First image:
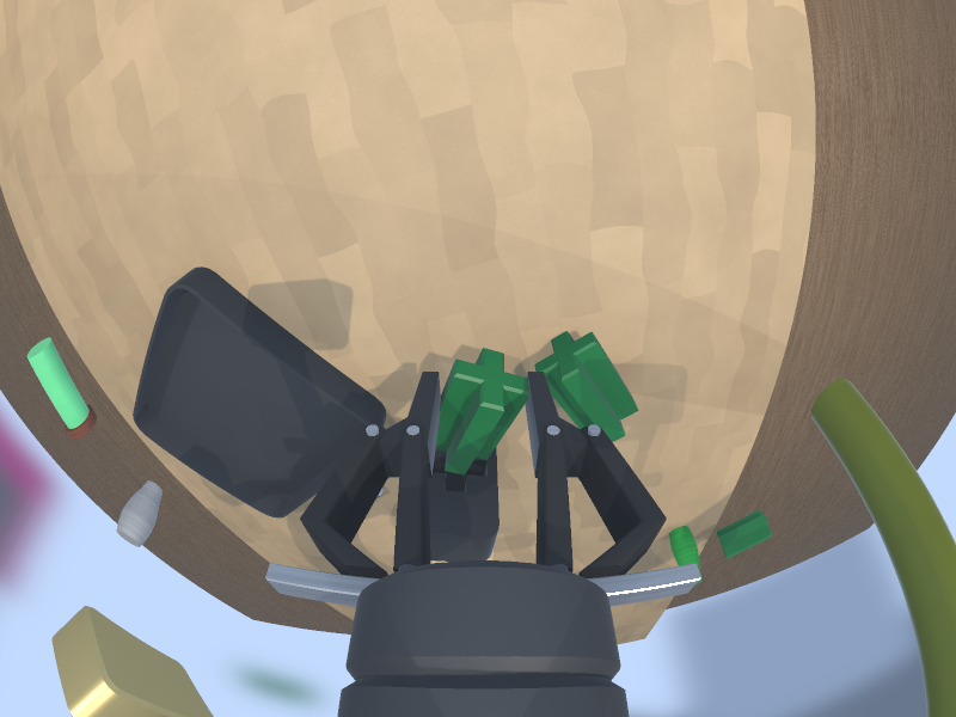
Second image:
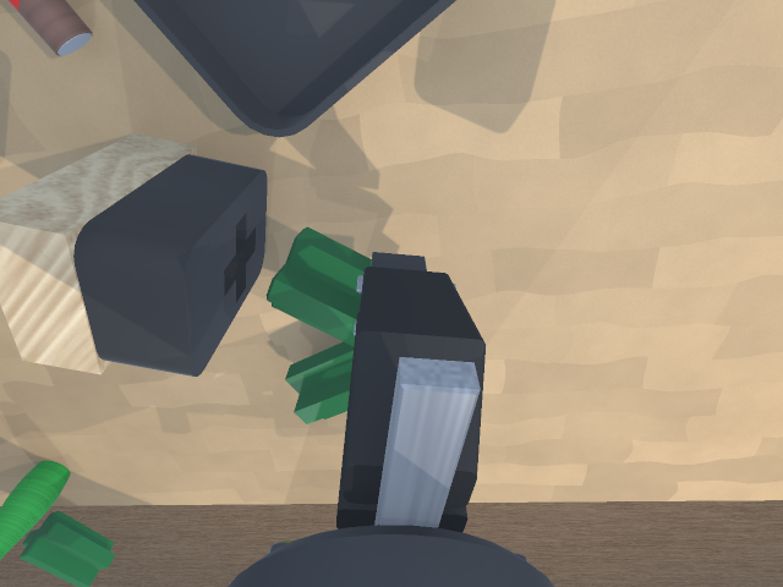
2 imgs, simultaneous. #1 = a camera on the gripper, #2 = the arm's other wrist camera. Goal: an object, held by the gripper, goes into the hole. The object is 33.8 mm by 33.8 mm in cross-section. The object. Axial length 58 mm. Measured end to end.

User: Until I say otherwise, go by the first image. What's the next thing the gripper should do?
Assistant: Swing the object's rear end 13° to the left and 8° further from the camera, pivoting on its tip. Move the object 1 mm to the right. Then push it straight in.
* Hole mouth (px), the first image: (456,466)
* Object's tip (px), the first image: (456,446)
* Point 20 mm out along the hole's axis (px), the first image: (458,442)
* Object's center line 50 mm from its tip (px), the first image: (487,387)
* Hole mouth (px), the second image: (241,259)
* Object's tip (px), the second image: (286,266)
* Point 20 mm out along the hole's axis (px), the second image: (293,269)
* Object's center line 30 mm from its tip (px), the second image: (356,301)
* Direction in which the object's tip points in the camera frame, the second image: [-0.89, -0.45, -0.08]
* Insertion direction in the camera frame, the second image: [-0.98, -0.20, -0.06]
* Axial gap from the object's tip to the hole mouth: 17 mm
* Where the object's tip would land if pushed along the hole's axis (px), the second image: (241,257)
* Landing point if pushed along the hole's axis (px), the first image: (454,466)
